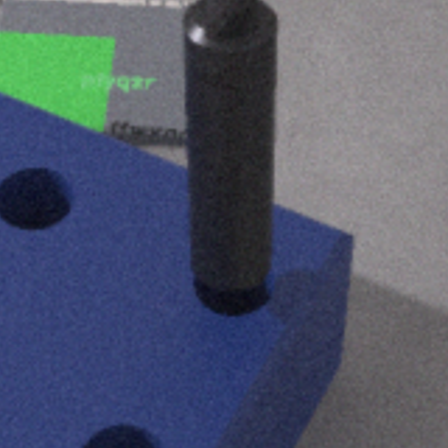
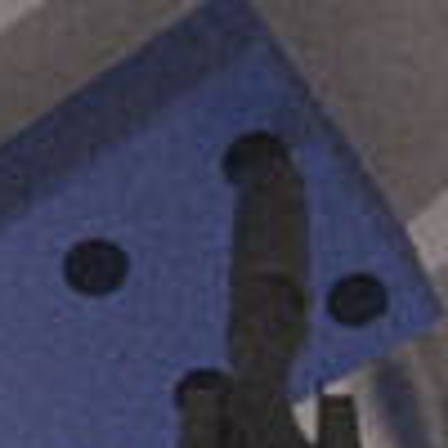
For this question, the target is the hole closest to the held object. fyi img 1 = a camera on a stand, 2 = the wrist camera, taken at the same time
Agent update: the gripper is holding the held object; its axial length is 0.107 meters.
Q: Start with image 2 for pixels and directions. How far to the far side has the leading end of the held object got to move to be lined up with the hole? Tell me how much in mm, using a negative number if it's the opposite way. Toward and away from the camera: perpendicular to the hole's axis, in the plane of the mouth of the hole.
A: -2
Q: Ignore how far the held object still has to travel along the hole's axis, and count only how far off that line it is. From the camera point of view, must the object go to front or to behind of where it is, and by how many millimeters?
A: To front, 2 mm
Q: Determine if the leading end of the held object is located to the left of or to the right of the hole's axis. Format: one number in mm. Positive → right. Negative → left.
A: 1
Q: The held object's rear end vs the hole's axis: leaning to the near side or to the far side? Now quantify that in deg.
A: 5.9° to the near side
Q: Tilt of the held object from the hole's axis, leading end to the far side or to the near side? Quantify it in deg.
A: 5.9° to the far side
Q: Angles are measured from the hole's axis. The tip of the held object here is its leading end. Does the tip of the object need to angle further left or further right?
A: Further left
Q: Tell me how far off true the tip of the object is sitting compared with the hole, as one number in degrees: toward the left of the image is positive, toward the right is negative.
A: -6.0°
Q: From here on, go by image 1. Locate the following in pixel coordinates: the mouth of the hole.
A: [234, 282]
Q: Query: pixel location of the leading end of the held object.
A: [231, 266]
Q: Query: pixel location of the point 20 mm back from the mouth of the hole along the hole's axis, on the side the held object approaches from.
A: [234, 205]
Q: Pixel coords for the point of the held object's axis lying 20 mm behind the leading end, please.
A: [230, 171]
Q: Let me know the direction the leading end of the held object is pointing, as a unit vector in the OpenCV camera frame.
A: [-0.03, 0.62, 0.78]
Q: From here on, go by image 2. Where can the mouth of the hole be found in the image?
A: [257, 162]
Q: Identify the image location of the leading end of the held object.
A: [271, 186]
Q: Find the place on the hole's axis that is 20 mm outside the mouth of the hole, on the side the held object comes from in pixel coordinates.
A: [270, 209]
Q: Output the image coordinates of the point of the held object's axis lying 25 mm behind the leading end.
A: [270, 240]
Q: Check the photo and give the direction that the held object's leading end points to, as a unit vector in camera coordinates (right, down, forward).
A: [0.01, -0.54, 0.84]
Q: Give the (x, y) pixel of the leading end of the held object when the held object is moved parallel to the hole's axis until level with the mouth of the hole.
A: [266, 169]
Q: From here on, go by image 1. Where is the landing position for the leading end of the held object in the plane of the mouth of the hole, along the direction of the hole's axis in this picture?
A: [231, 293]
